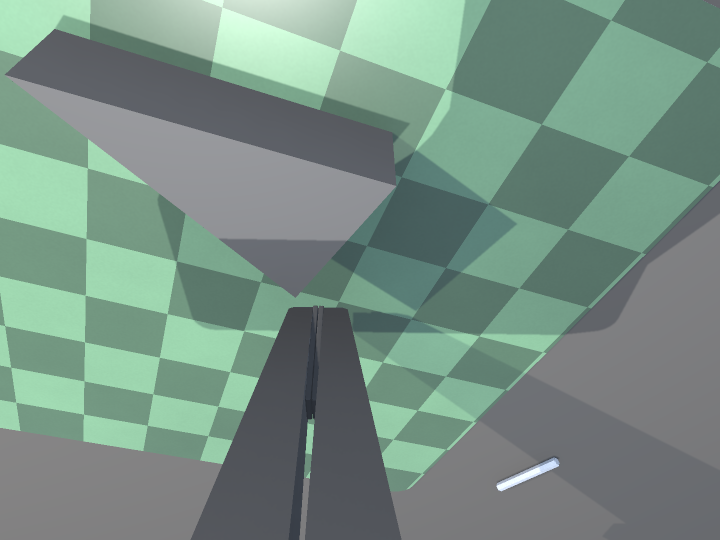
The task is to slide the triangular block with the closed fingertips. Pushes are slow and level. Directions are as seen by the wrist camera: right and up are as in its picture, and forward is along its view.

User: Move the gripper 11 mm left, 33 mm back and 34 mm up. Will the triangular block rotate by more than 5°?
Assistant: No.
